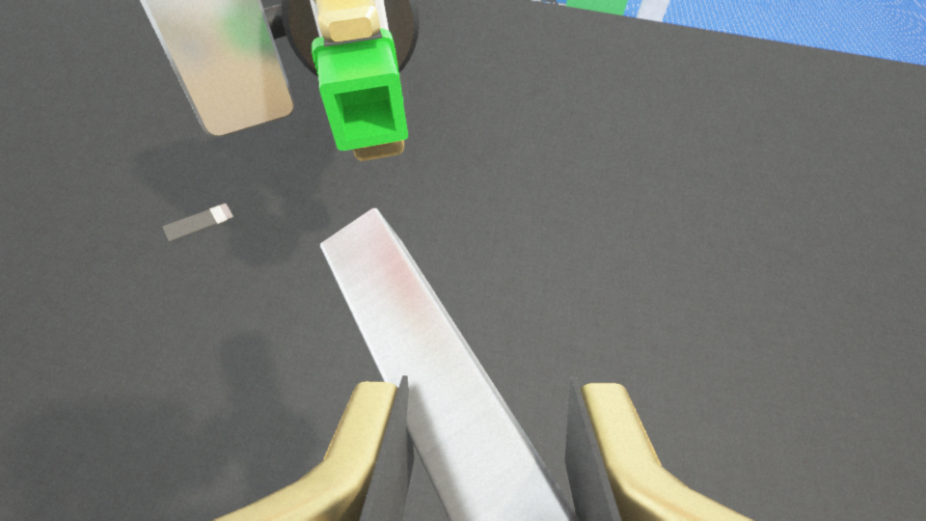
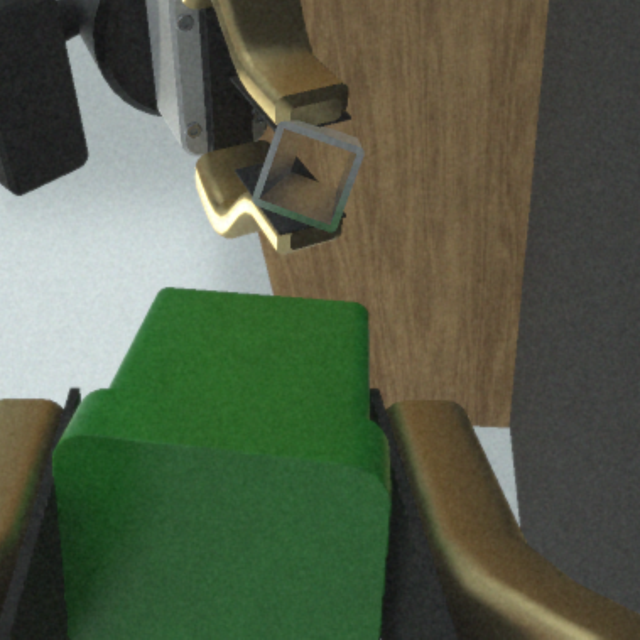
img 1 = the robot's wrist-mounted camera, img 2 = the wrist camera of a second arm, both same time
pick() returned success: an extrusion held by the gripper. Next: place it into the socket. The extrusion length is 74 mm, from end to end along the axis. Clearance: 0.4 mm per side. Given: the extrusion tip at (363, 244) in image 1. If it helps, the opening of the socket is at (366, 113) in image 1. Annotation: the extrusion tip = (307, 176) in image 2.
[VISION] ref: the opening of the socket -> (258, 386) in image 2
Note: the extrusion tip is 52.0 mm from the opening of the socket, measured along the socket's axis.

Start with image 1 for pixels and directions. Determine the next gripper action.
Swing the extrusion's rear end 15° left, pivoting on its tip. Roll it 17° clockwise, as seen from its rear end. Move the extrusion 6.0 mm right and 2.1 mm towards the camera. Then push it straight in.
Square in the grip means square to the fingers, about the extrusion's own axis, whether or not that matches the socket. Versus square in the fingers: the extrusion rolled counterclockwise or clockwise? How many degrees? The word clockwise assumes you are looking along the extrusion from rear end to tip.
counterclockwise, 17°
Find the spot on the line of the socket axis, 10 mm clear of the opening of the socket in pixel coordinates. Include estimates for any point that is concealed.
(370, 132)
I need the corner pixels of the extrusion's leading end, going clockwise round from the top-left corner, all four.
(318, 245), (375, 206), (403, 243), (352, 277)
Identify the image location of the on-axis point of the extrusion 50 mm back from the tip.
(468, 431)
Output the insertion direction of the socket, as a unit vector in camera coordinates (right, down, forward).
[-0.23, -0.74, 0.64]
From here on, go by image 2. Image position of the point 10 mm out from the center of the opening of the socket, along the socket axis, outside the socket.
(268, 339)
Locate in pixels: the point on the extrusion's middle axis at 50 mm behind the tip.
(318, 161)
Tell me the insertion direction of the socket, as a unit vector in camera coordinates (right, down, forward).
[-0.20, 0.34, -0.92]
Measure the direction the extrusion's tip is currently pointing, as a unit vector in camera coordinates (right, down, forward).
[-0.19, 0.08, -0.98]
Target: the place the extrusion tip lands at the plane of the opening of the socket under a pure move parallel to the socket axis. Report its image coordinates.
(273, 338)
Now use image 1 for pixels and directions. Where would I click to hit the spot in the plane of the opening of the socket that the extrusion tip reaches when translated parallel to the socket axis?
(347, 121)
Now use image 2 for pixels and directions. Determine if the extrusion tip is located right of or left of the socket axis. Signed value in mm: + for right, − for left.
0.5
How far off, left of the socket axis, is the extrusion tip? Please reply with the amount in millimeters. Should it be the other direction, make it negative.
-0.5
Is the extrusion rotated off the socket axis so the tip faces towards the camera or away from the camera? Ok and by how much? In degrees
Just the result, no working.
towards, 15°
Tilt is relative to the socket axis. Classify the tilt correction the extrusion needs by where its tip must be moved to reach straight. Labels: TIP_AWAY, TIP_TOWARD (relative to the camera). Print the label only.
TIP_AWAY
